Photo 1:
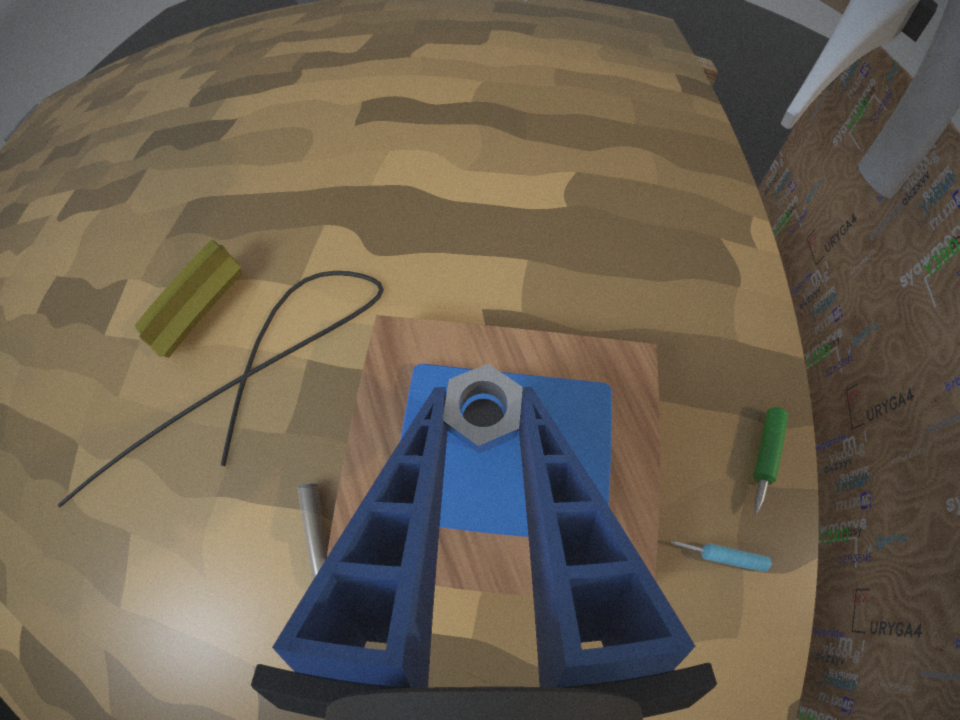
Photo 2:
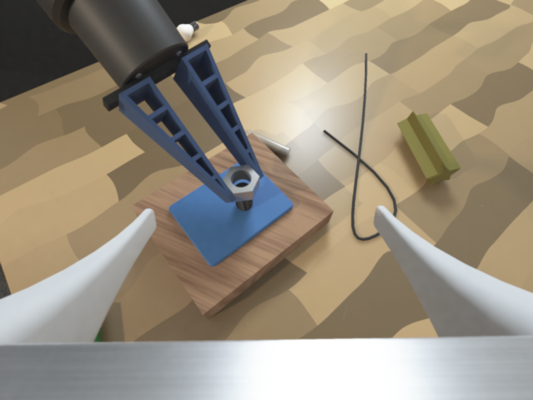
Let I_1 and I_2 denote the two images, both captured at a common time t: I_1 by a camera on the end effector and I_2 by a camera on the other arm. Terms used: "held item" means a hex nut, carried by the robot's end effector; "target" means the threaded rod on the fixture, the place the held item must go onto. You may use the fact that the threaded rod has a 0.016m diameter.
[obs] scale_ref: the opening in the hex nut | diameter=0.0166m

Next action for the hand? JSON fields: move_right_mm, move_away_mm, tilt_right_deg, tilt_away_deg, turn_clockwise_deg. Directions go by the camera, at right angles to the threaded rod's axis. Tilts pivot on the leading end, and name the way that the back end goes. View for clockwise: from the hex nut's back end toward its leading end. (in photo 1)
{"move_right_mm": 0.0, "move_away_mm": -0.1, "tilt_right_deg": 0, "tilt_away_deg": 0, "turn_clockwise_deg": 0}
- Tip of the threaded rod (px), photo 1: (483, 417)
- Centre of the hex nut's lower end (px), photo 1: (483, 414)
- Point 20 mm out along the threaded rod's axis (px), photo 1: (483, 400)
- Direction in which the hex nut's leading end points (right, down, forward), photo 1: [0.01, 0.40, 0.91]
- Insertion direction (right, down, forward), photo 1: [0.00, 0.40, 0.91]
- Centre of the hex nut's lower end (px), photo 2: (242, 187)
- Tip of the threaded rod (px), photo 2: (242, 189)
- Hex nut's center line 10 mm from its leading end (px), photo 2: (241, 181)
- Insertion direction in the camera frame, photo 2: [0.00, 0.49, 0.87]
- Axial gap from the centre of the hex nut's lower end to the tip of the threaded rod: 3 mm
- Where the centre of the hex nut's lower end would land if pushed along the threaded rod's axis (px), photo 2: (242, 189)
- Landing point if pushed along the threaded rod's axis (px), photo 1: (483, 417)
